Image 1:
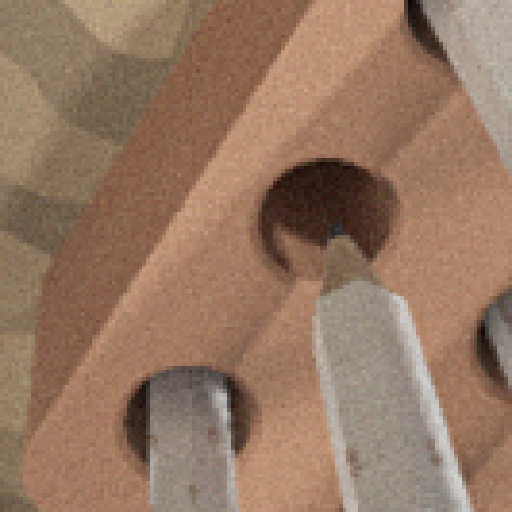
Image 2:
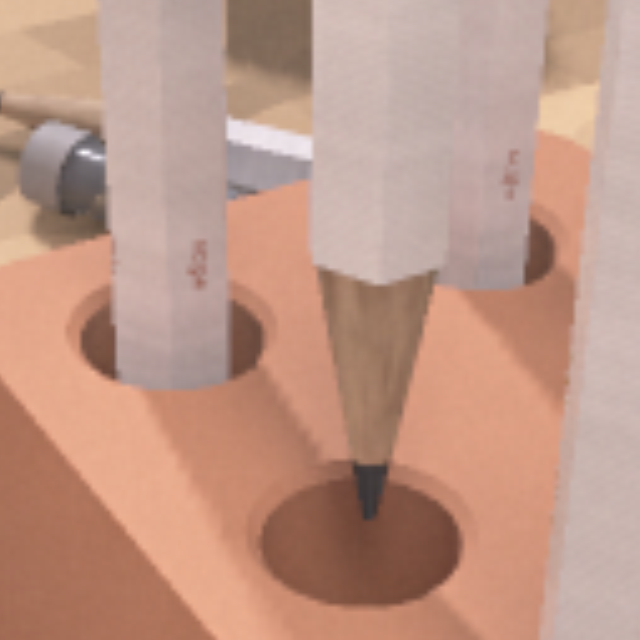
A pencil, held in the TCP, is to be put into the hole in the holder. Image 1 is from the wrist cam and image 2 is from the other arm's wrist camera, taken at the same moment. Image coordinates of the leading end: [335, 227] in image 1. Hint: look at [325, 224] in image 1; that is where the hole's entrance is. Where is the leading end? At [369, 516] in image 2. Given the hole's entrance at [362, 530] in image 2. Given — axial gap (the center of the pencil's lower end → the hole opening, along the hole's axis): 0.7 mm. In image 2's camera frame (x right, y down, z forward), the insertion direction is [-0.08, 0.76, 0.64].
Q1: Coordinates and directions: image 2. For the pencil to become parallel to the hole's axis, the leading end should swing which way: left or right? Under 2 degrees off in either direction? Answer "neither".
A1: neither
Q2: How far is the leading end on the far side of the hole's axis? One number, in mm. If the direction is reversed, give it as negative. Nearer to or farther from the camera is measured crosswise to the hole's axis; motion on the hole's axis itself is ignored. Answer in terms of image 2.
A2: 0.8
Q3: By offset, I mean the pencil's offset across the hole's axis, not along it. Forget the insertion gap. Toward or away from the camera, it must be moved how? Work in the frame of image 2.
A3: Toward the camera
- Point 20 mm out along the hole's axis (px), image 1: [347, 308]
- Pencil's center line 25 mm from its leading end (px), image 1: [362, 335]
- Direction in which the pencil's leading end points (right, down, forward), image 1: [-0.05, -0.38, 0.92]
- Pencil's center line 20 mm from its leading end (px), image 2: [376, 278]
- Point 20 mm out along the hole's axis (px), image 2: [370, 293]
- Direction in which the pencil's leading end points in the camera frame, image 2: [-0.08, 0.76, 0.65]
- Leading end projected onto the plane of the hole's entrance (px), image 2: [368, 523]
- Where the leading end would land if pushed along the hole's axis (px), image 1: [334, 224]
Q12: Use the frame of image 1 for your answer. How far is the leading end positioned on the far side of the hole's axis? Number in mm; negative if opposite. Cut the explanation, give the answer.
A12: 0.3
